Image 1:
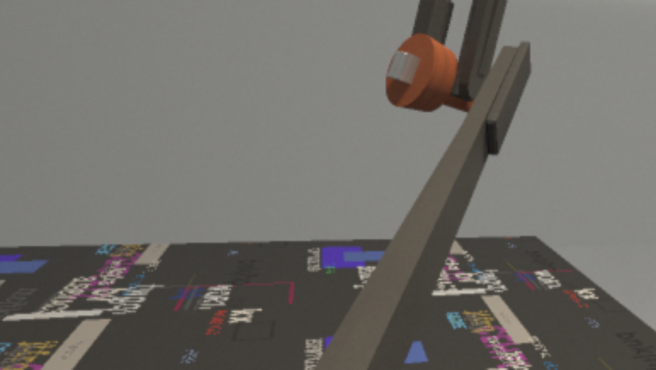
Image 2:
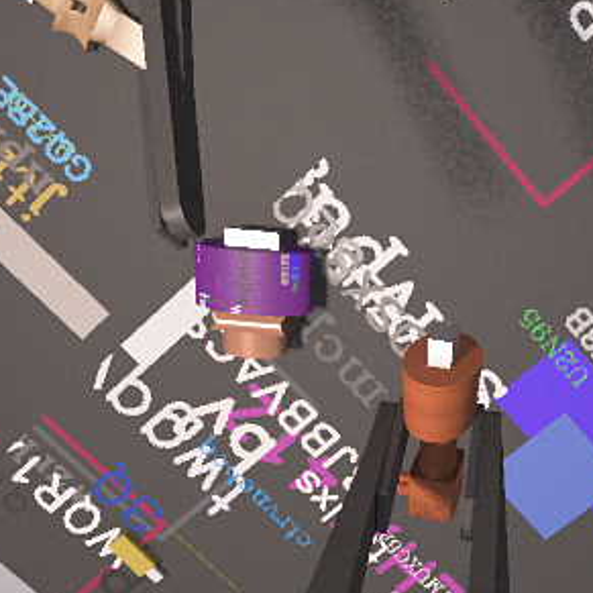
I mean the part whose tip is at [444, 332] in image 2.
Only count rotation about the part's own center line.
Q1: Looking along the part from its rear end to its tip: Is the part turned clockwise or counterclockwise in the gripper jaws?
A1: Counterclockwise

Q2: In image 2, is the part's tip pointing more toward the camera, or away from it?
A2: Toward
